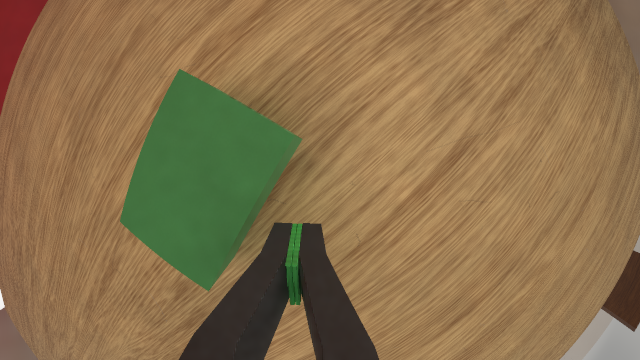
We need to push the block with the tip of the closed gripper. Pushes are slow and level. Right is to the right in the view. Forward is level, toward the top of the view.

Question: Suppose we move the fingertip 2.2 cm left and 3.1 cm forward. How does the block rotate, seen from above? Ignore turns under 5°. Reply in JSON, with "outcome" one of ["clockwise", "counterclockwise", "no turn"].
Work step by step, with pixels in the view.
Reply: The push goes from [298, 243] to [248, 177].
In the view, it goes mostly up.
The center of mass is at [206, 179]. Projected to the push's height, it's at [200, 181].
The push's line passes right of the center of mass.
Pushing up, right of the center of mass, turns it counterclockwise.
Answer: {"outcome": "counterclockwise"}
